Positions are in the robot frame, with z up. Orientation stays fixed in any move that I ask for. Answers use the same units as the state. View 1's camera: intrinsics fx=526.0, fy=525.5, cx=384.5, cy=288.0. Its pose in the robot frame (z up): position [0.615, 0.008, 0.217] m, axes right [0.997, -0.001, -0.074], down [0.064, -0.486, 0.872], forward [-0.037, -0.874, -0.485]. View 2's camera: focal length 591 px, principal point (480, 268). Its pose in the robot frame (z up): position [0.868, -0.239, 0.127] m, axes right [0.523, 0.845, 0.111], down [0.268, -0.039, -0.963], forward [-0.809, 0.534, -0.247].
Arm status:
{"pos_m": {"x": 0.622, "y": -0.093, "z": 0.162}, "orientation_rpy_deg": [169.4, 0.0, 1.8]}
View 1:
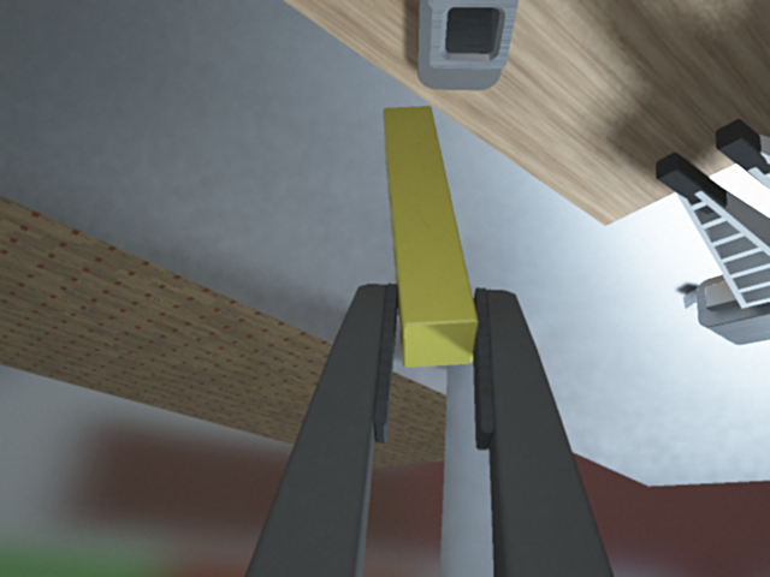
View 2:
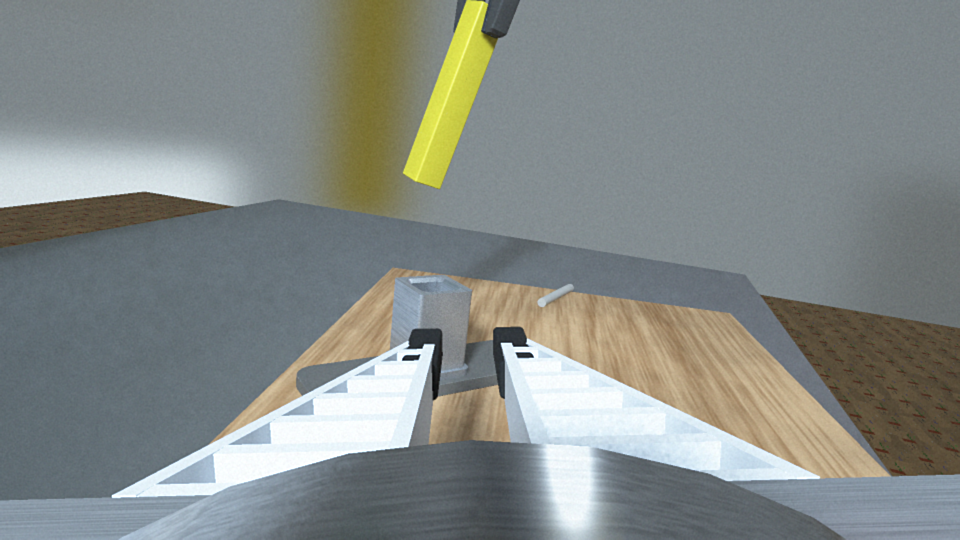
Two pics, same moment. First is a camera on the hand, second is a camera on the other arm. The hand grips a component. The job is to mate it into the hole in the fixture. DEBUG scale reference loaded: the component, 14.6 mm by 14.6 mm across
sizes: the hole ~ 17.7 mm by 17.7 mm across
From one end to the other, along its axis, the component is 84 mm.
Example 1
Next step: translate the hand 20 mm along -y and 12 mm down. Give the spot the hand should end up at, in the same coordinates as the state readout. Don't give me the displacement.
{"x": 0.622, "y": -0.113, "z": 0.150}

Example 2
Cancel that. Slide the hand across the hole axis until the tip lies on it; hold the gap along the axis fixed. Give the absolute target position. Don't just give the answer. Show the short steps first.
Now at {"x": 0.622, "y": -0.093, "z": 0.162}
Move by {"x": 0.020, "y": 0.001, "z": 0.000}
x: 0.622 + 0.020 = 0.642
y: -0.093 + 0.001 = -0.092
z: 0.162 + 0.000 = 0.162
Final answer: {"x": 0.642, "y": -0.092, "z": 0.162}
